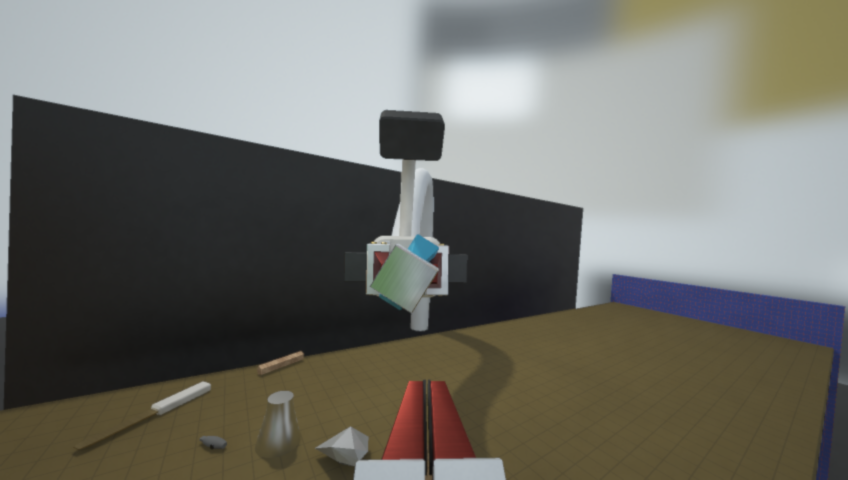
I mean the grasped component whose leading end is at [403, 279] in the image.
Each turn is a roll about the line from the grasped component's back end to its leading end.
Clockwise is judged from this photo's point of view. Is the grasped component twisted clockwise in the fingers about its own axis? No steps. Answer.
Yes

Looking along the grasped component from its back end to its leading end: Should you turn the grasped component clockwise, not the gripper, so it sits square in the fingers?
Yes

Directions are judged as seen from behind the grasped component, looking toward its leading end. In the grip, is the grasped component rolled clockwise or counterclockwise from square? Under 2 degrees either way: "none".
Counterclockwise

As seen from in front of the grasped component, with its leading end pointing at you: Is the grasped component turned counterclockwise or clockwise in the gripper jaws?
Clockwise
